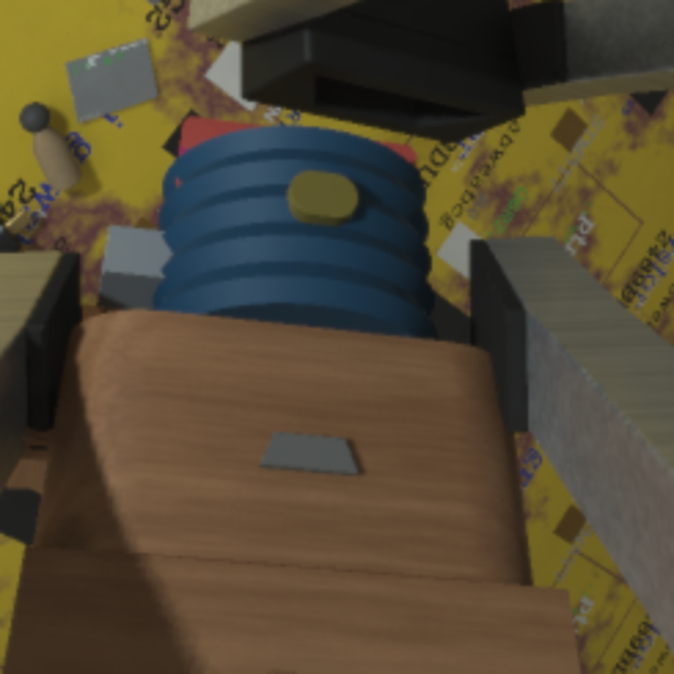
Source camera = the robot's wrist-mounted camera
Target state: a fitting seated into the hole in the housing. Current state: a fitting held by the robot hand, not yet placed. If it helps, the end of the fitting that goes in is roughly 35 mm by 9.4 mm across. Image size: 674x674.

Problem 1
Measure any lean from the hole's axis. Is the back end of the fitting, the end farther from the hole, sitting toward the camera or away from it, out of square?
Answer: Toward the camera
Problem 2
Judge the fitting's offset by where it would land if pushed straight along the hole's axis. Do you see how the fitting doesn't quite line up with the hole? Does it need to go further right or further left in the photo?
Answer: It needs to go further right.
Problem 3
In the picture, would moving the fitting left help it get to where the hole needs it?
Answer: No
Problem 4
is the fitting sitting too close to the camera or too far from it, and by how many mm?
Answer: too close to the camera, 10.9 mm
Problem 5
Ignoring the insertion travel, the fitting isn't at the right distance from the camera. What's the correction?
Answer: Move it farther from the camera.
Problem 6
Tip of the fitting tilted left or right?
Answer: Right
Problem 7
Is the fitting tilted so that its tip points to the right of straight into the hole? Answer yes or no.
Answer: yes
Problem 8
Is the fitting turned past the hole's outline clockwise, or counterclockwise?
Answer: counterclockwise
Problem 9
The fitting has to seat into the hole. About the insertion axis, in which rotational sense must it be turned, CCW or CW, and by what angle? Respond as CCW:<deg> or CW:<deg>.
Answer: CW:24
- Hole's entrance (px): x=388, y=107
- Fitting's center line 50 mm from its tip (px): x=286, y=531
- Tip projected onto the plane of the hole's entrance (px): x=292, y=89
